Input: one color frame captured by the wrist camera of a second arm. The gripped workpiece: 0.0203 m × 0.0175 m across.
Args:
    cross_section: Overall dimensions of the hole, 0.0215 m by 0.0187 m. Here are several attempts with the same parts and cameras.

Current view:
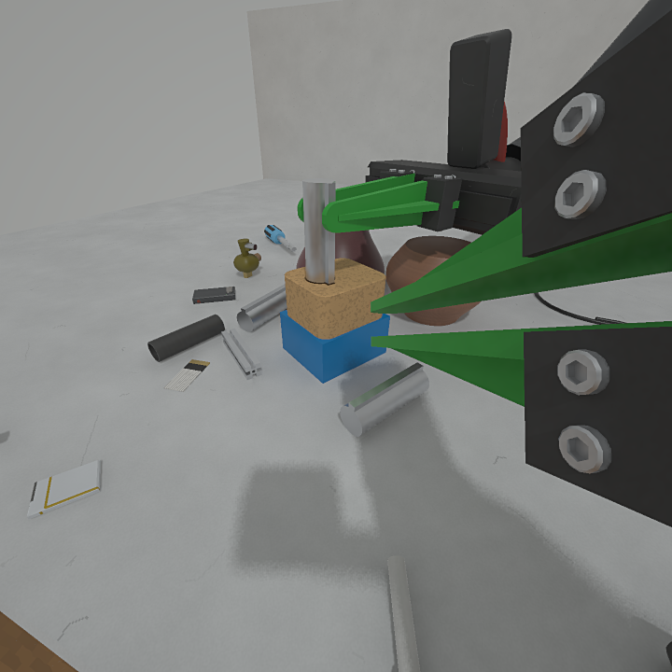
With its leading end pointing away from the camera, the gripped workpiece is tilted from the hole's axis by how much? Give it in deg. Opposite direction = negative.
0
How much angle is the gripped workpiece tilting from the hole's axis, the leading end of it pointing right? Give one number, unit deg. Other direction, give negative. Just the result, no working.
0
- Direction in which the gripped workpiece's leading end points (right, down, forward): [-0.01, 0.84, 0.54]
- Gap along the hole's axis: 0.3 mm

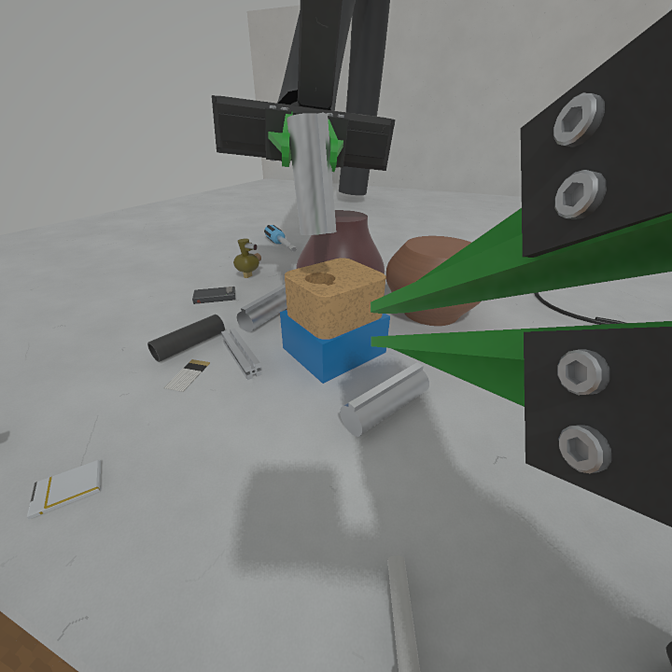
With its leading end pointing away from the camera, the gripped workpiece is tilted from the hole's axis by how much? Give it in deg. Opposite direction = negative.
-9
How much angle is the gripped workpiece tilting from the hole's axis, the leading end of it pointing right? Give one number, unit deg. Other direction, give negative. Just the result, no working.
5
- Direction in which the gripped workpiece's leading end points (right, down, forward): [0.08, 0.91, 0.40]
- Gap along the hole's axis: 28.8 mm

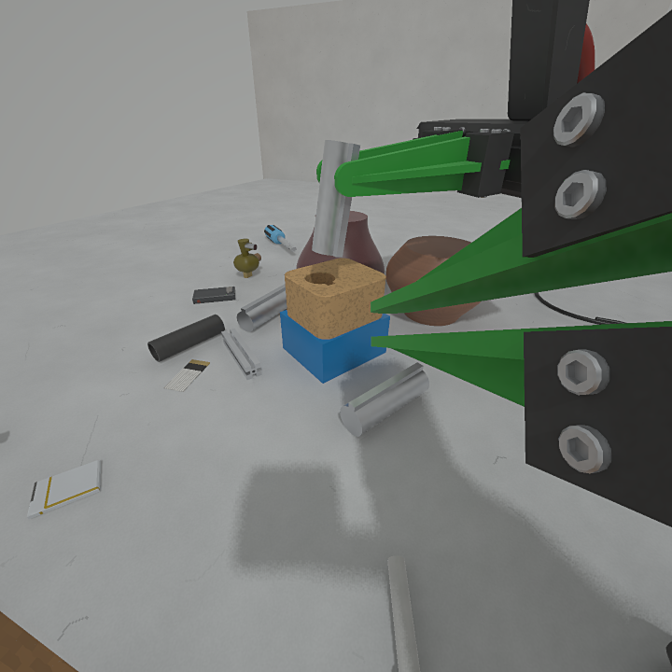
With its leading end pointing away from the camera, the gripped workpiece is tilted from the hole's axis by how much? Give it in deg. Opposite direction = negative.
-6
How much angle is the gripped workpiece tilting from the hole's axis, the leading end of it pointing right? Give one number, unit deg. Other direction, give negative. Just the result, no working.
-8
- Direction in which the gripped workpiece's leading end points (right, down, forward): [-0.15, 0.88, 0.45]
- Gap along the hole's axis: 18.2 mm

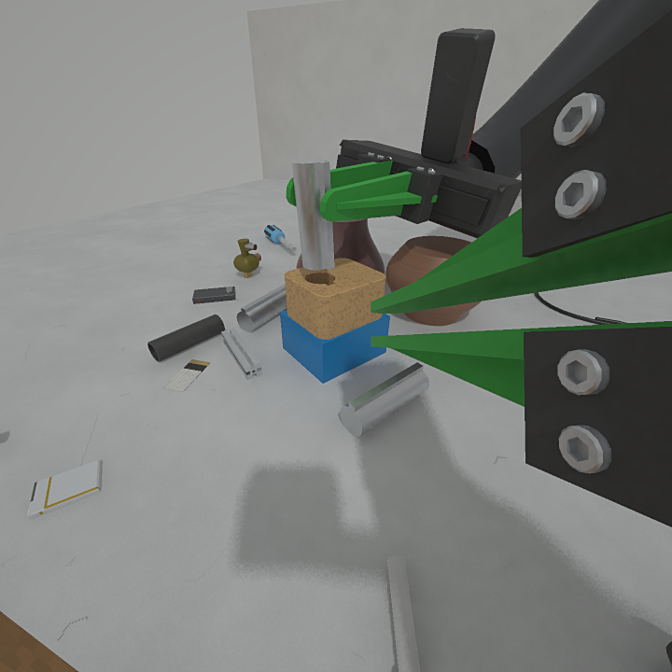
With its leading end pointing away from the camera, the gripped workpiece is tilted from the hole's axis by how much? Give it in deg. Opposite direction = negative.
2
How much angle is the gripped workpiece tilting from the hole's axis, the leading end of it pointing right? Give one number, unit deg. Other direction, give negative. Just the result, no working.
3
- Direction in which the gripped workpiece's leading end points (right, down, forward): [0.04, 0.82, 0.57]
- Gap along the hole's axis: 9.9 mm

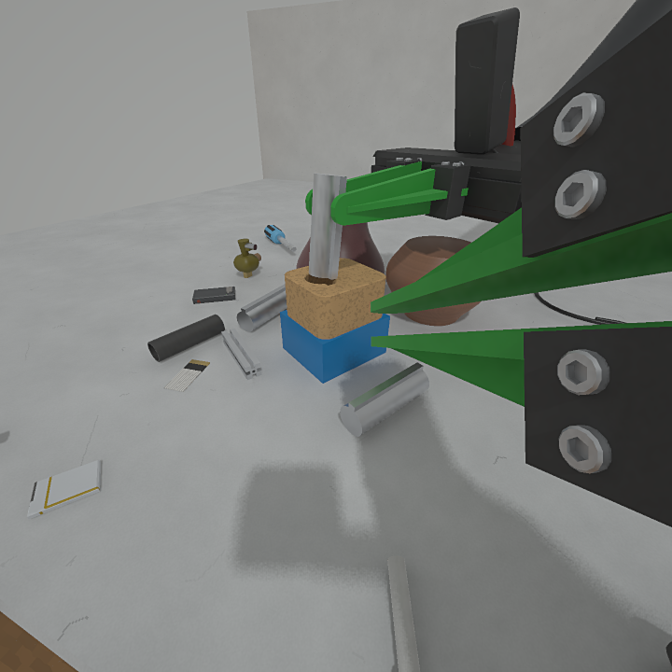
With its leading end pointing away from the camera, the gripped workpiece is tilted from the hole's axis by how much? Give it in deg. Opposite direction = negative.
-4
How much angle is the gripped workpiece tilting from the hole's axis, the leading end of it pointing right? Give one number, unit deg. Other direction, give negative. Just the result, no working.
-5
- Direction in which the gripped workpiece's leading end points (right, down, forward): [-0.09, 0.88, 0.47]
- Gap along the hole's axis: 3.1 mm

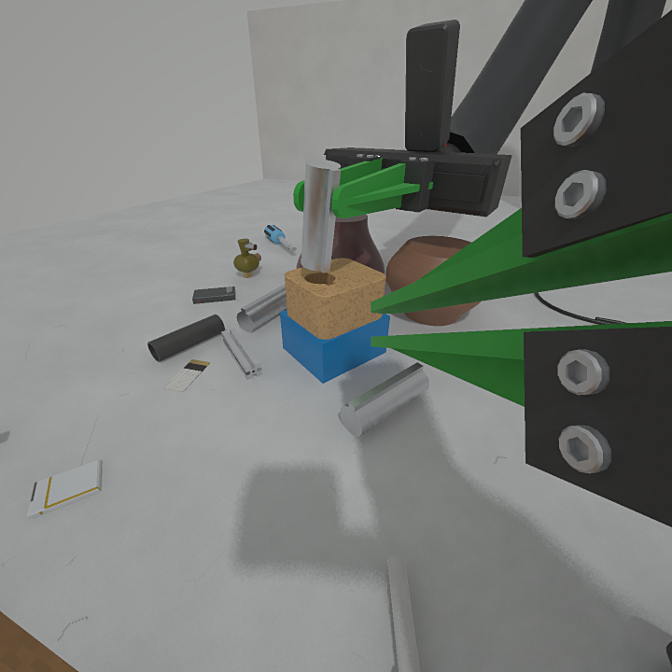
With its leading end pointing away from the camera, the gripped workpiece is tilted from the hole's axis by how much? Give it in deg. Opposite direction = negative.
8
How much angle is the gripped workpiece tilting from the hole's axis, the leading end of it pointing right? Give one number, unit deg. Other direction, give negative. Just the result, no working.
-5
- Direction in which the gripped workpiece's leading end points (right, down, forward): [-0.11, 0.76, 0.65]
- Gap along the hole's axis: 9.6 mm

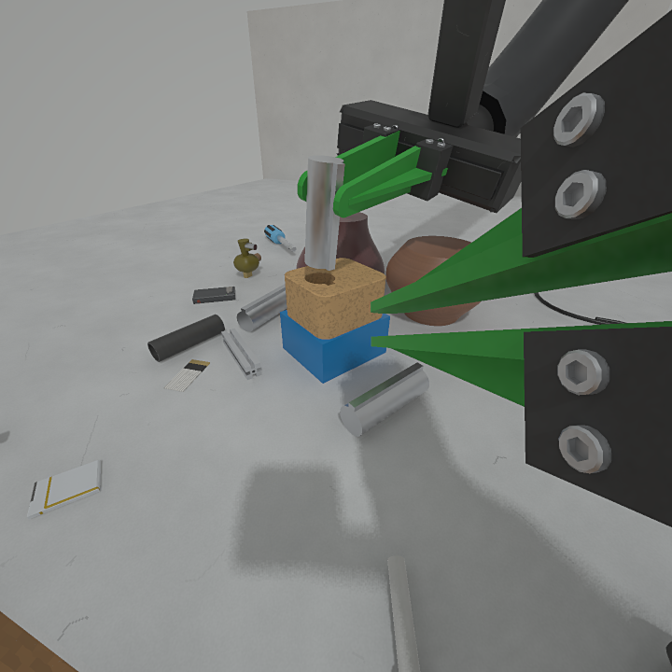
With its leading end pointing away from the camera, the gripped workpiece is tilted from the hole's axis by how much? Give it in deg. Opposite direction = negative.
6
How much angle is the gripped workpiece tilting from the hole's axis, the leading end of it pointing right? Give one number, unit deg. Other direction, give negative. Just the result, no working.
-4
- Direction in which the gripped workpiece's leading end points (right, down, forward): [-0.09, 0.78, 0.62]
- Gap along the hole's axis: 11.4 mm

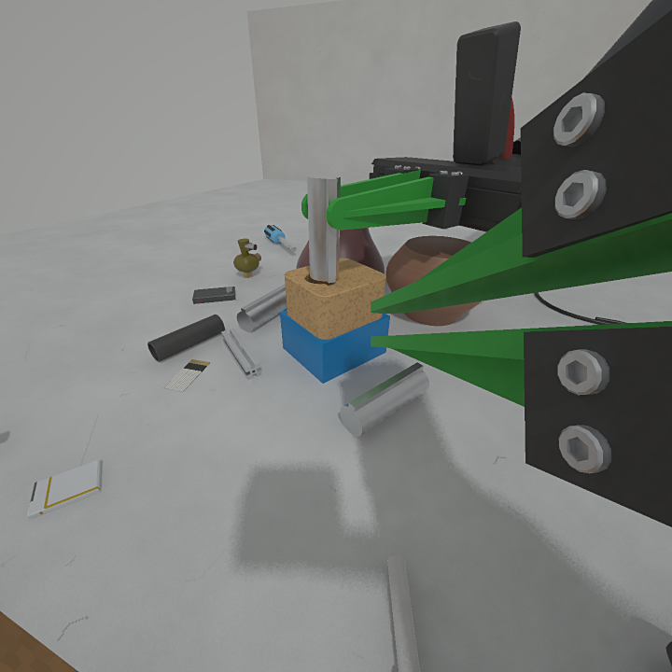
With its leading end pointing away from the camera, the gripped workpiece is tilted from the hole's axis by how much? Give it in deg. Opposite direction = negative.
0
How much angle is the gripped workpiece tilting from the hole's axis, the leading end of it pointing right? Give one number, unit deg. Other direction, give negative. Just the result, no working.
0
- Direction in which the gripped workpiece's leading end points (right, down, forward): [-0.01, 0.84, 0.54]
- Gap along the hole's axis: 2.7 mm
